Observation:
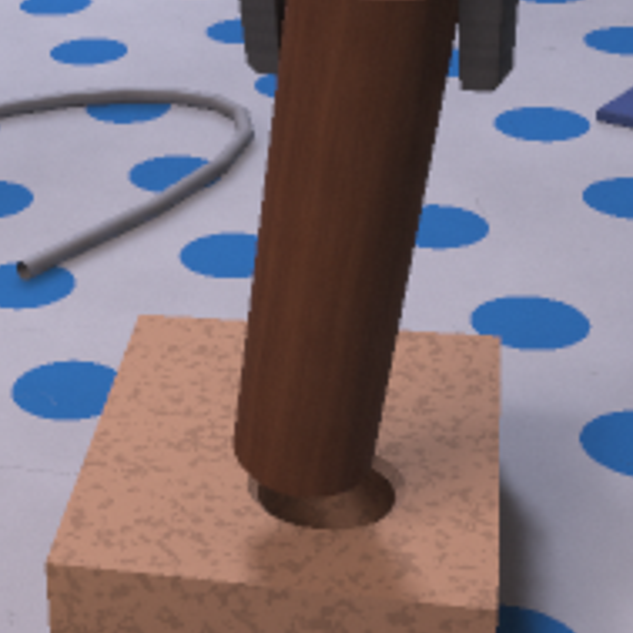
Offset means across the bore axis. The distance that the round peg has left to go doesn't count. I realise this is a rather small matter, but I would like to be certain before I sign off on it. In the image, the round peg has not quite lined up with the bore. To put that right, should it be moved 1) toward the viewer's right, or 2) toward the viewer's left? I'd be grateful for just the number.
1
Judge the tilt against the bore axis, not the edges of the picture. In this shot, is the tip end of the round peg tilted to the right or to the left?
It's tilted to the left.
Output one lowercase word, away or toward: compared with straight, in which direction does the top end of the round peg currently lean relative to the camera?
toward
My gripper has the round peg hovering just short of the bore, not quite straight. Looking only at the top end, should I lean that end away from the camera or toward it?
Away from the camera.
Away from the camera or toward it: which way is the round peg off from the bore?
toward
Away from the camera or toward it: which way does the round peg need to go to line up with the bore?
away
